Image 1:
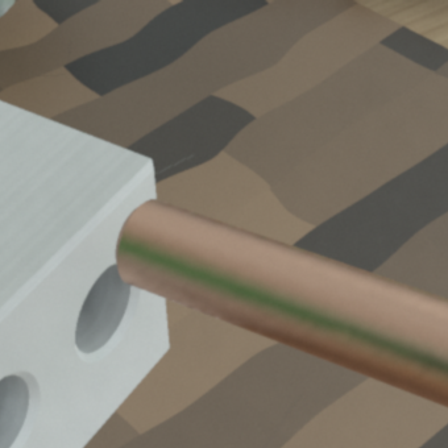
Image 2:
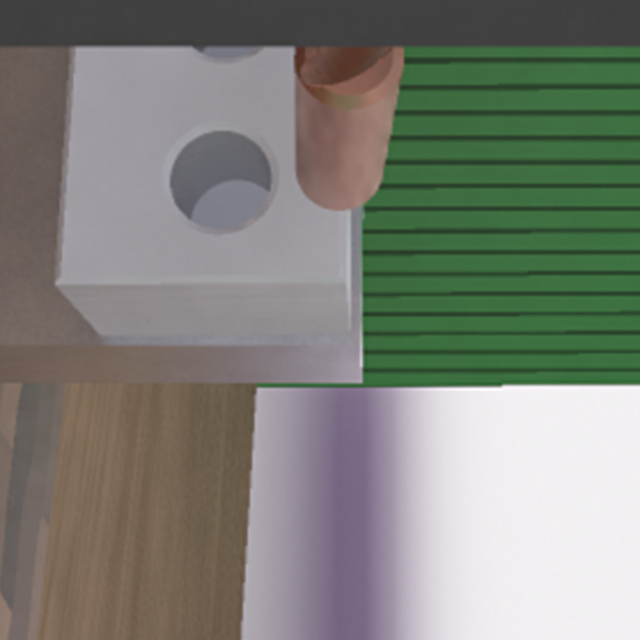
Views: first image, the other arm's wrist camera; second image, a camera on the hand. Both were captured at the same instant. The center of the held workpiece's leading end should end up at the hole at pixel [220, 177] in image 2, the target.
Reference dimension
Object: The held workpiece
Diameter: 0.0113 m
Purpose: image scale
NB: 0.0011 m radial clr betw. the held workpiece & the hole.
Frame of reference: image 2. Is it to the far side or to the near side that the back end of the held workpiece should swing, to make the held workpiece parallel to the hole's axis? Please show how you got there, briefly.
If it were straight, the held workpiece would be seen about 16° from end-on
It's seen about 15° from end-on
Its back end leans 16 - 15 = 1° to the near side, so its leading end points to the far side
Final answer: Far side

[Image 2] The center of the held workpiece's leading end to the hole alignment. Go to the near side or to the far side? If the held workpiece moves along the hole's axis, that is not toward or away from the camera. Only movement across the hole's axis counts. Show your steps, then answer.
Image 2: leading end at (338, 169), hole at (220, 177)
Image 1: leading end at (135, 239), hole at (108, 311)
Let g be the gap along the axis, d the offset away from image 2's camera, and s the offset to the right in image 2
s ≈ 15.3 mm
In image 2 it looks -4.1 mm out along the axis: 0.28 g + 0.95 d - 0.12 s = -4.1
In image 1 it looks -0.7 mm out along the axis: 0.88 g - 0.18 d - 0.43 s = -0.7
Solving: g = 5.8 mm, d = -4.1 mm
Final answer: Far side

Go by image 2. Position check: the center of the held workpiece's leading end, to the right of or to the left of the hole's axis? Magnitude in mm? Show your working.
Leading end at (338, 169), hole at (220, 177)
Gap along the axis ≈ 5.8 mm
Pushed straight in, it lands at (339, 181)
Its miss has a component of 116.3 px right
Scale that way ≈ 7.6 px/mm
Offset = 116.3 / 7.6 = 15.3 mm
Final answer: Right, 15.3 mm

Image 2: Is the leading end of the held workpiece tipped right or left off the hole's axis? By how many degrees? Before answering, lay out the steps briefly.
Leading end at (338, 169)
30 mm back along its center line: (345, 102)
If it were straight, that would be at (332, 97)
The difference has a component of 10.9 px right
At about 8.97 px/mm, that's 10.9 / 8.97 = 1.2 mm
Its back end leans asin(1.2 / 30) = 2° that way, so its leading end points left
Final answer: Left, 2°
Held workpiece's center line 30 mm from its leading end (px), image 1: (348, 316)
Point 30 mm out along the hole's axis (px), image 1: (295, 397)
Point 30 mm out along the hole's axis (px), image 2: (196, 107)
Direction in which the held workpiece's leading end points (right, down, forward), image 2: [-0.05, 0.34, 0.94]
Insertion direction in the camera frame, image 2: [0.00, 0.35, 0.94]
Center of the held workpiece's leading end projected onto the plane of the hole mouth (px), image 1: (99, 224)

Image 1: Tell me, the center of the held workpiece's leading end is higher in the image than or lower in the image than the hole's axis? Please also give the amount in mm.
Higher, 10.3 mm

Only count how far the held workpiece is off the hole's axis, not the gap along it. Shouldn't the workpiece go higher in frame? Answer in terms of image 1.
No

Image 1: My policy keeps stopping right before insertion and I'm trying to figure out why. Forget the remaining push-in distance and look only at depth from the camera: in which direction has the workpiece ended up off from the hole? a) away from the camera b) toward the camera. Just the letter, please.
b
